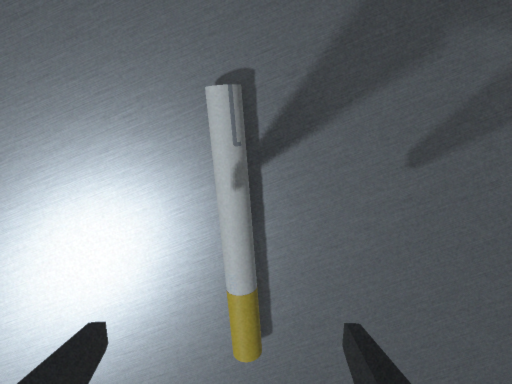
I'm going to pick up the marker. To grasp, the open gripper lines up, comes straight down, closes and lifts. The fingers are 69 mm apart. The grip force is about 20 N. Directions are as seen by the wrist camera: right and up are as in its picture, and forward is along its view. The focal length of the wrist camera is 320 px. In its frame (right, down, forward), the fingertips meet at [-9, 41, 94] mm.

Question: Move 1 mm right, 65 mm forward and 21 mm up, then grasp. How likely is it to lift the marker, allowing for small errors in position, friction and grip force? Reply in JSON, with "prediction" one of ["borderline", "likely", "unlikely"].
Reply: {"prediction": "borderline"}

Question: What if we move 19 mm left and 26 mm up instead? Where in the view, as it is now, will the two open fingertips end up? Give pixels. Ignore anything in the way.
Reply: [43, 244] and [279, 246]

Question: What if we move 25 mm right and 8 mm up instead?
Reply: [192, 305] and [427, 307]

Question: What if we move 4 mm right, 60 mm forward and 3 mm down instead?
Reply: [173, 283] and [316, 284]

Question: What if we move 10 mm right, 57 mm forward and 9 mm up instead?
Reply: [185, 260] and [331, 261]
